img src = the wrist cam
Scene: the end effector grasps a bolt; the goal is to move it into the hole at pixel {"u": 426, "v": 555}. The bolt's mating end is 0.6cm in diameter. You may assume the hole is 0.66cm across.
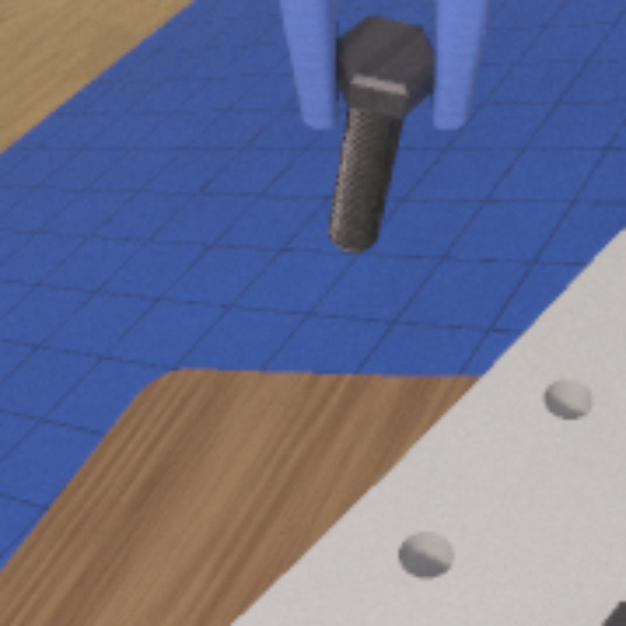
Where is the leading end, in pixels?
(353, 232)
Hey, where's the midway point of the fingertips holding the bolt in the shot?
(385, 111)
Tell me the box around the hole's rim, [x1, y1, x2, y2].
[398, 531, 454, 578]
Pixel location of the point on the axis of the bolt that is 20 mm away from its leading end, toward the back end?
(374, 123)
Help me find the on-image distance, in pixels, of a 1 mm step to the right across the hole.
8.4
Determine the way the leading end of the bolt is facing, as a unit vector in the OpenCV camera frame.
[-0.13, 0.66, 0.74]
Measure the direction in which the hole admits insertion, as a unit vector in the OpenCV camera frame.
[0.00, 0.78, 0.63]
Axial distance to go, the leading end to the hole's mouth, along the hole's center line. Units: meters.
0.029 m
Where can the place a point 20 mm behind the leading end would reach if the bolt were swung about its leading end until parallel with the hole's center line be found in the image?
(349, 99)
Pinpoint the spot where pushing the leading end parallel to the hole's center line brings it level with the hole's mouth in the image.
(357, 386)
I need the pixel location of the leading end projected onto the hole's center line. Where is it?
(433, 413)
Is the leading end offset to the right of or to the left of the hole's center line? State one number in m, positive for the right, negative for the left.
-0.009
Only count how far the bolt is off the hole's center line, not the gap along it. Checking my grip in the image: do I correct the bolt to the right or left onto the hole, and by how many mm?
Right, 9 mm
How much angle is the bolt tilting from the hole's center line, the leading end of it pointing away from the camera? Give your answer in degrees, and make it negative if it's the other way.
9
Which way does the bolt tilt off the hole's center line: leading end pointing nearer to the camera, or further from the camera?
Further
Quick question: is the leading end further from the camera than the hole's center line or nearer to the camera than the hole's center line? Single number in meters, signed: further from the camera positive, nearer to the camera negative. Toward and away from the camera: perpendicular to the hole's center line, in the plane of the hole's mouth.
0.026
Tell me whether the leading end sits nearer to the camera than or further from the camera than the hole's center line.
Further
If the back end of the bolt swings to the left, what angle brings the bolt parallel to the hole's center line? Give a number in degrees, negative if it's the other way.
7
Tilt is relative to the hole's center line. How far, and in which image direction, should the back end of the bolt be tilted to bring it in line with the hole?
7° to the left
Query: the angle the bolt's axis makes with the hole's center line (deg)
12
